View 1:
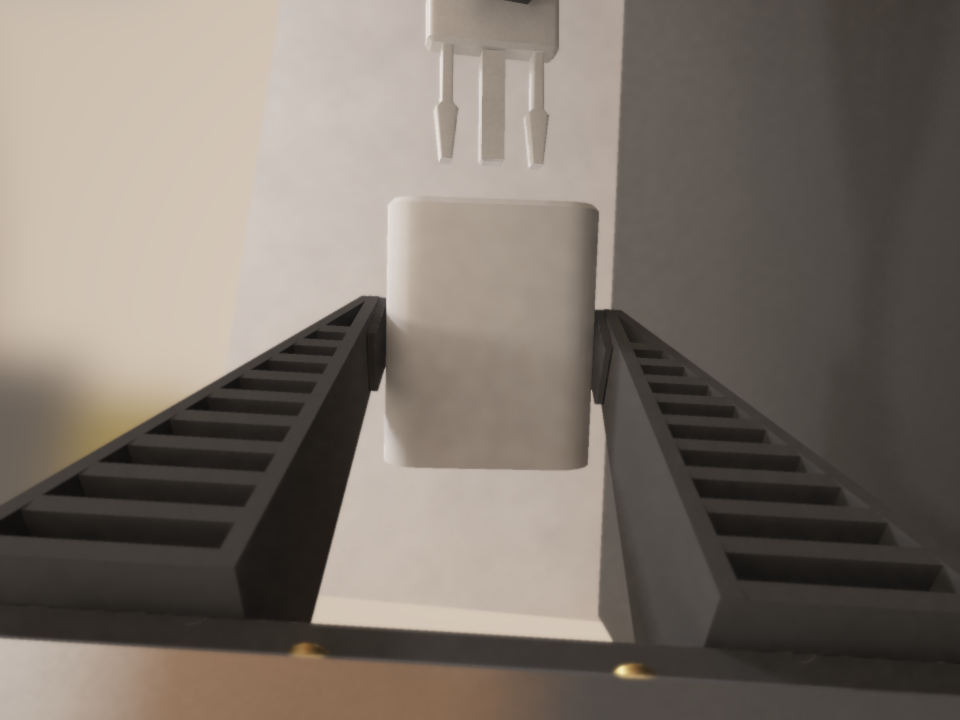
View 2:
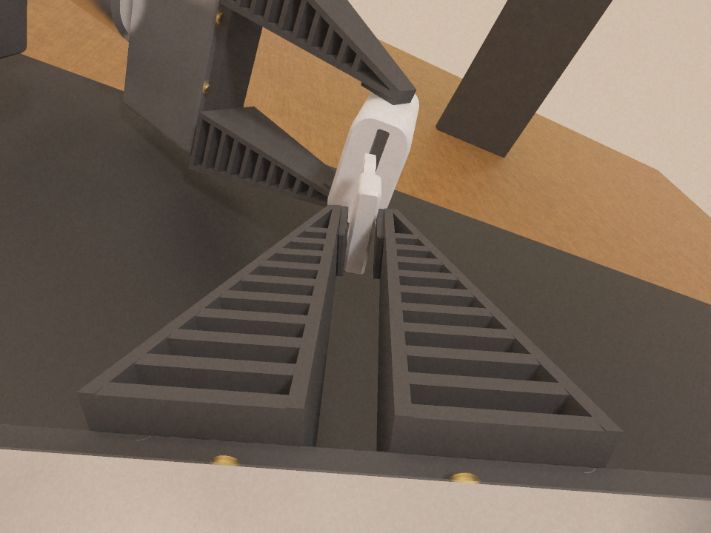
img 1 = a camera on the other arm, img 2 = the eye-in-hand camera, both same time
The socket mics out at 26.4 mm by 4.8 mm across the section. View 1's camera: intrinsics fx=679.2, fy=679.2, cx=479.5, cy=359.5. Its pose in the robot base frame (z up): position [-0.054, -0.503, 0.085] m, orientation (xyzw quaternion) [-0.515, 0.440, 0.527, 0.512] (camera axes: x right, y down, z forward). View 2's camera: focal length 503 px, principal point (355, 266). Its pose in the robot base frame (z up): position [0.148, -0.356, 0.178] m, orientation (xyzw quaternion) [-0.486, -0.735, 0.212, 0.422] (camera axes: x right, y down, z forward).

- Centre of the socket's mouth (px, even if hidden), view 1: (466, 204)
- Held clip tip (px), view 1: (491, 163)
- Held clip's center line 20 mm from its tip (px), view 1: (492, 75)
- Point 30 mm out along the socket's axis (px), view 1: (470, 67)
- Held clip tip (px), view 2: (364, 183)
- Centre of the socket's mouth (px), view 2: (372, 162)
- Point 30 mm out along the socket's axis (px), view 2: (360, 193)
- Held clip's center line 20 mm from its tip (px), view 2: (362, 207)
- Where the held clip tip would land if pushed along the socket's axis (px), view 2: (367, 174)
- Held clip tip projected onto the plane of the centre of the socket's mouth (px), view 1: (489, 205)
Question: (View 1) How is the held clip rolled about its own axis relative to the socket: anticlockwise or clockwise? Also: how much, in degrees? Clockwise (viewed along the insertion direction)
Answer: Anticlockwise, 8 degrees
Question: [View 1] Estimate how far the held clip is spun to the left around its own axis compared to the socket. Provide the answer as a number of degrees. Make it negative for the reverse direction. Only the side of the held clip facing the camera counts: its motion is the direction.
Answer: -8
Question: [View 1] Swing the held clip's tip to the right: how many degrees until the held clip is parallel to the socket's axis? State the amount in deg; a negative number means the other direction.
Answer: -1
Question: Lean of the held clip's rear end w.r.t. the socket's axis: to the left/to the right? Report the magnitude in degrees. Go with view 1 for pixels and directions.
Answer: Left, 1 degree
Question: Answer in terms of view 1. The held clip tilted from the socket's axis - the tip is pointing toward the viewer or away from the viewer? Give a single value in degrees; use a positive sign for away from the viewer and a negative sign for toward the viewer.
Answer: -7
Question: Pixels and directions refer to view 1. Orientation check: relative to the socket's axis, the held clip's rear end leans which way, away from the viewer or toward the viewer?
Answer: Away
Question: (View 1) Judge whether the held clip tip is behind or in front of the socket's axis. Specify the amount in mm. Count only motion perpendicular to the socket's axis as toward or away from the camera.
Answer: 0.0 mm
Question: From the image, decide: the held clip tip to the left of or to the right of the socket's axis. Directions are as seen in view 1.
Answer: Right
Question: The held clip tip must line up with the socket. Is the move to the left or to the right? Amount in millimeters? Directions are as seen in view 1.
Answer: Left, 5.2 mm
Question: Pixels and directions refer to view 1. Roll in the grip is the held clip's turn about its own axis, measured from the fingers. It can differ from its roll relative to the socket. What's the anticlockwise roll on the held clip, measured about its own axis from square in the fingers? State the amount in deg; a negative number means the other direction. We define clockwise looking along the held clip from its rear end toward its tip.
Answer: -7
